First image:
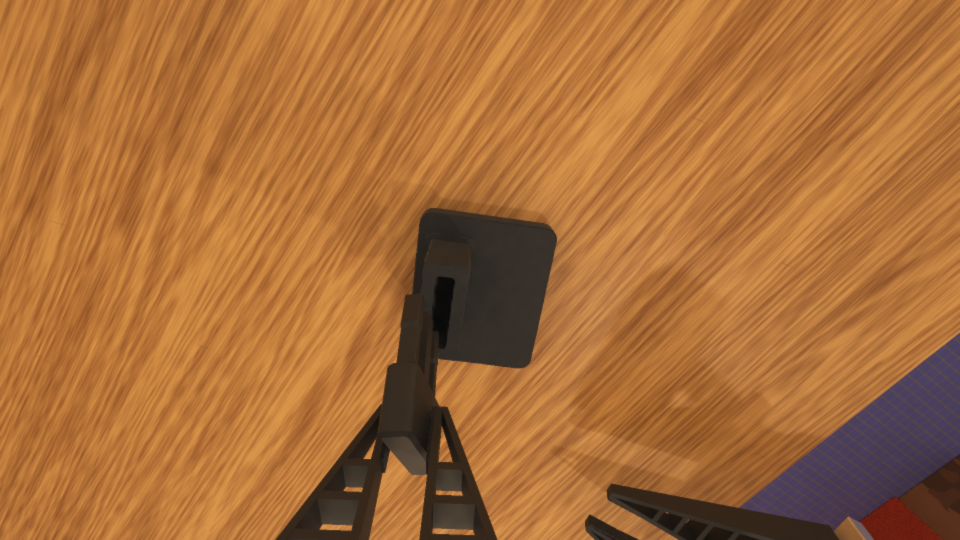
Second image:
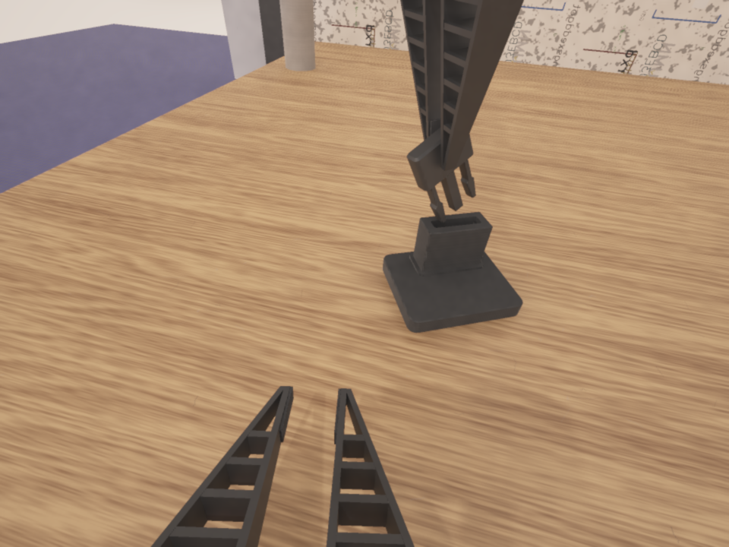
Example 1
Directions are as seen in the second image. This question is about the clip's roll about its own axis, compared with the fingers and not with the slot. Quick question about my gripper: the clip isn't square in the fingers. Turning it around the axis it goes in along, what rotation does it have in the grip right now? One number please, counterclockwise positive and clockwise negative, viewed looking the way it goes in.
12°

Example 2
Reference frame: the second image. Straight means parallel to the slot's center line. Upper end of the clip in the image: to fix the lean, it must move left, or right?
right

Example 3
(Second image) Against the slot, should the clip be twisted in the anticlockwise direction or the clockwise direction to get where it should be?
clockwise

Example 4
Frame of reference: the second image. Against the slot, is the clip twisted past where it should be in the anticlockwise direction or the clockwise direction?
anticlockwise

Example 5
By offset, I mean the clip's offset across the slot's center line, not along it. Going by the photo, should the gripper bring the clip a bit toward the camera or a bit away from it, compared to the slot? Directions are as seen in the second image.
A bit toward the camera, 5 mm.

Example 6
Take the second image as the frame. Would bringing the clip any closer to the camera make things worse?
No

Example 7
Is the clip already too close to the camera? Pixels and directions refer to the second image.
No

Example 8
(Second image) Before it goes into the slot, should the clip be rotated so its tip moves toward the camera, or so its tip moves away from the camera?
It should be rotated so its tip moves toward the camera.

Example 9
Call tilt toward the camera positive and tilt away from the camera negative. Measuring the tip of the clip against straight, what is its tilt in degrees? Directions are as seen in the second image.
-19°

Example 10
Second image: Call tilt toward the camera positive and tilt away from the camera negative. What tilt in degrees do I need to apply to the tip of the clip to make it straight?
+19°

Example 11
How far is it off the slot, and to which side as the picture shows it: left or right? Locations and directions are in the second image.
2 mm to the left
